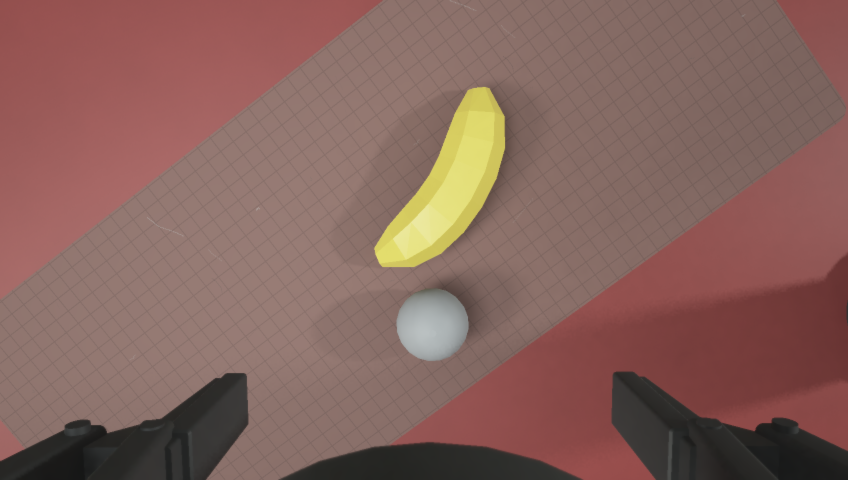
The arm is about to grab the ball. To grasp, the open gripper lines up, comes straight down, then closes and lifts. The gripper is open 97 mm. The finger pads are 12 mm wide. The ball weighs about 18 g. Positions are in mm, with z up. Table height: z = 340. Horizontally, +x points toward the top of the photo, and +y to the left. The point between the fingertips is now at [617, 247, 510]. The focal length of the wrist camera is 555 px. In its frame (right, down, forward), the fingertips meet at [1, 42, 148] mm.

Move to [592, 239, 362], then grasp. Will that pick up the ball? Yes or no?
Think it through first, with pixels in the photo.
Open fingertips: [353, 339] and [533, 338]
Their height above the table: 22 mm
Way in: clear.
The fingers overlap it by 17 mm from their tips.
Width at the pads: 37 mm
Once gripped, the pads press on it about 10° from head-on.
Weight: about 18 g
Center of mass: [432, 324], 8 mm horizontally from the middle of where it's gripped
The pads can hold that.
Answer: Yes

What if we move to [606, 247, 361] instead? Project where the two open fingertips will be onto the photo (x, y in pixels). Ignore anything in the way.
[338, 313] and [519, 312]

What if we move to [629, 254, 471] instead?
[263, 321] and [552, 319]

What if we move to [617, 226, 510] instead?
[325, 399] and [689, 398]

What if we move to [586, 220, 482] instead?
[361, 458] and [662, 458]

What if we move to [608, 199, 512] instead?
[427, 434] and [793, 433]

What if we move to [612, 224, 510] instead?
[335, 419] and [698, 418]

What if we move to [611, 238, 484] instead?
[303, 386] and [611, 385]
